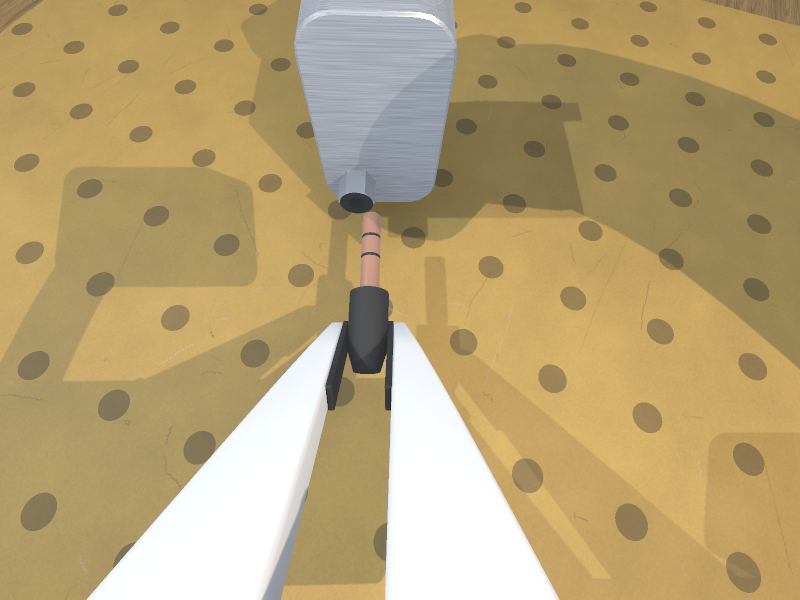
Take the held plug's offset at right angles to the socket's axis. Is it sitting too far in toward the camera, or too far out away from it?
Too far in toward the camera
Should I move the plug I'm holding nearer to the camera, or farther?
I should move it farther.
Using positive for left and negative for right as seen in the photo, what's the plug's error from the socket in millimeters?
-5.8 mm
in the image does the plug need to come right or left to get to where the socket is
left
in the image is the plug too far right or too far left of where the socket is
too far right
